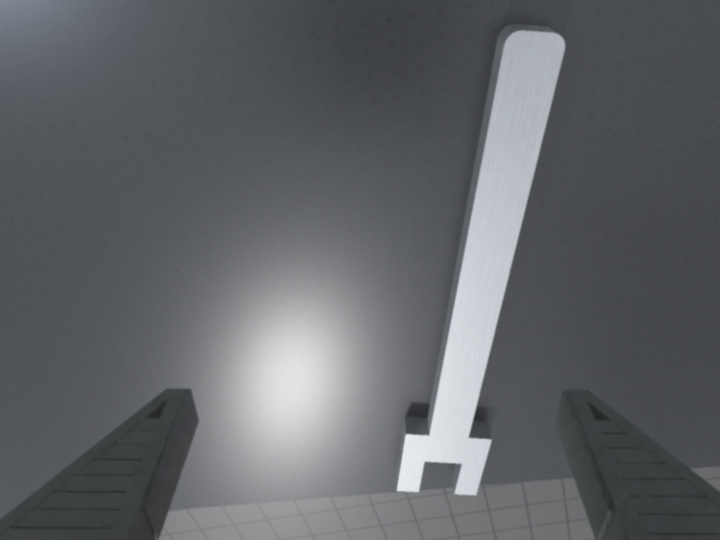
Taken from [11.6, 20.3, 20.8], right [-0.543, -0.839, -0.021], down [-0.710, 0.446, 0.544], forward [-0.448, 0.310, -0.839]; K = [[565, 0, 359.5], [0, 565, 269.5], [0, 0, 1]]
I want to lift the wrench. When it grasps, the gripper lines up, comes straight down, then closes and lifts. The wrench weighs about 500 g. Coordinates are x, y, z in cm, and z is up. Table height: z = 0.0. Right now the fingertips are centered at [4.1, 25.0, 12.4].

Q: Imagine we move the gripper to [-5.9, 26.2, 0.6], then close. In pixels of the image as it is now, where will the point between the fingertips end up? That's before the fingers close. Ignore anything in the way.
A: [465, 356]

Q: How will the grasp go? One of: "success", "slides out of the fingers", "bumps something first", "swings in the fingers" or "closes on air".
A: success

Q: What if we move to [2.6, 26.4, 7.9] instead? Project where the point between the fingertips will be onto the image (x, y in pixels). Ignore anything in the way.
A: [359, 341]

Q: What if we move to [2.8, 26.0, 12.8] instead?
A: [364, 470]
